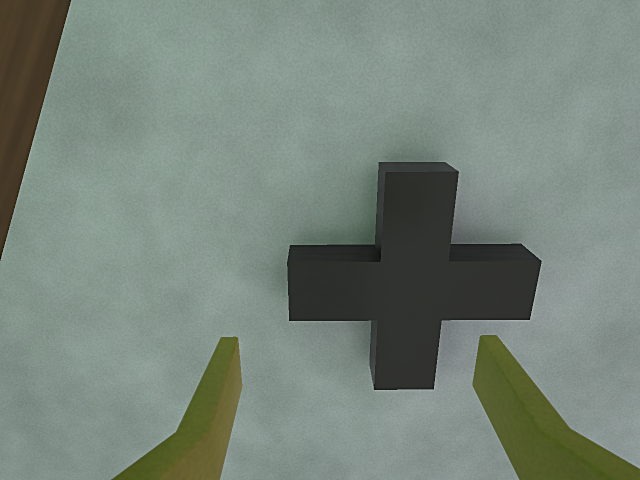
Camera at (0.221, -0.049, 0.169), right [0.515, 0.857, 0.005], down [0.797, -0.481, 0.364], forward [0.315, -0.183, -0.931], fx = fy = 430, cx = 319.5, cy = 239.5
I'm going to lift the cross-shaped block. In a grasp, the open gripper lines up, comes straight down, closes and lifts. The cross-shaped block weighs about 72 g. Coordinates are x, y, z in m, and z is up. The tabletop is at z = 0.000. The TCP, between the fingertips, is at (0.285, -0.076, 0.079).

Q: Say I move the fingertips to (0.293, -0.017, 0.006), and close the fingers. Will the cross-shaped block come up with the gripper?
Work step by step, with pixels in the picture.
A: Open fingertips: (407, 195) and (559, 195)
Their height above the table: 0.006 m
Way in: a finger hits the cross-shaped block at (401, 225).
Answer: No.

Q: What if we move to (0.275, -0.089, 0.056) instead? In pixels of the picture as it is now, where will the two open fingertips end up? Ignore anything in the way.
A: (198, 311) and (397, 310)

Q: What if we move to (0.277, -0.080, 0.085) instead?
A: (204, 363) and (457, 362)

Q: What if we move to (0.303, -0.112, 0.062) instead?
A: (188, 420) and (376, 419)

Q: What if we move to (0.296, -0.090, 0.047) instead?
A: (239, 344) and (416, 343)

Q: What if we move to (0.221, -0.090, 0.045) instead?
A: (90, 150) and (300, 150)
